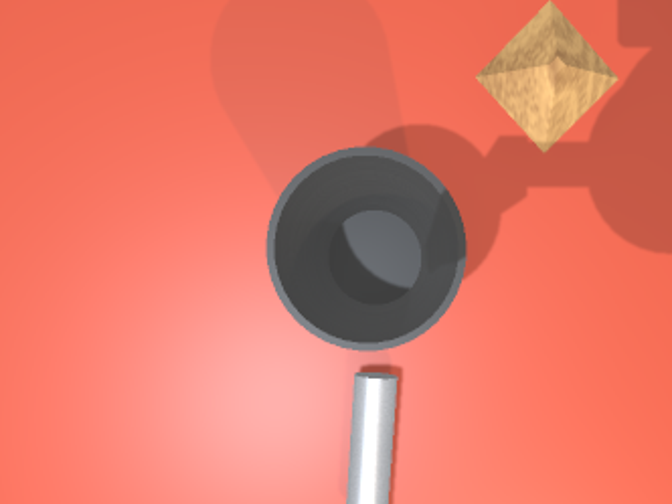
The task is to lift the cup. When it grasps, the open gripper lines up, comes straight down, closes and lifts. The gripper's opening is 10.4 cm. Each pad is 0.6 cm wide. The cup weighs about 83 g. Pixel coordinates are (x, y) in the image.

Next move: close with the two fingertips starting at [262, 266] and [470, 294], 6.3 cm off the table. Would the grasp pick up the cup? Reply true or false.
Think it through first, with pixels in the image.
Way in: clear.
The fingers overlap it by 3.9 cm from their tips.
Width at the pads: 8.1 cm
Once gripped, the pads press on it about 10° from head-on.
Weight: about 83 g
Center of mass: [371, 255], 1.3 cm horizontally from the middle of where it's gripped
The pads can hold that.
Answer: true
